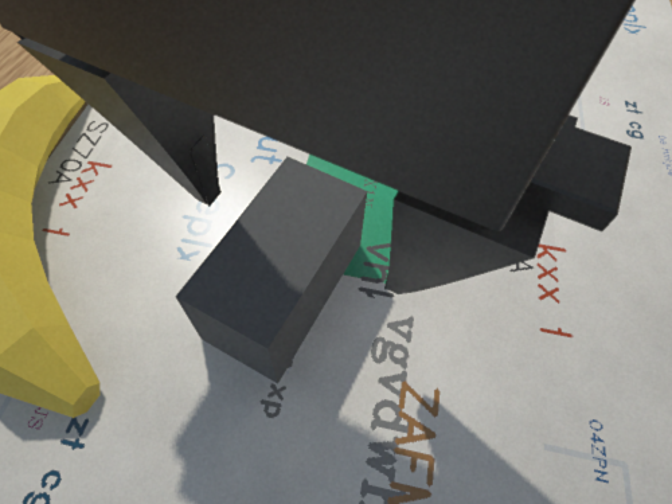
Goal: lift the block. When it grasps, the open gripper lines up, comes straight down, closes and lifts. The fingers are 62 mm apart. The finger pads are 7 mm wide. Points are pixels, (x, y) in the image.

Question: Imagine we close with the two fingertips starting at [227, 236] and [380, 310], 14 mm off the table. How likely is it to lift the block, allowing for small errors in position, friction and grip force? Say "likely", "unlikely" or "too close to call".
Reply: likely
